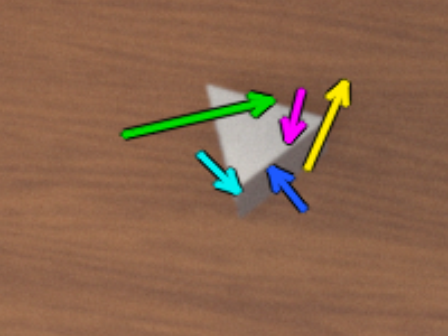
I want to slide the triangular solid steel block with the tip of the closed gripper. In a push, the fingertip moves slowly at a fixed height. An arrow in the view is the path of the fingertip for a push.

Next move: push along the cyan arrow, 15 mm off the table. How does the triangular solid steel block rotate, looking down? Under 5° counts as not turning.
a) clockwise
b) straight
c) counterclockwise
c
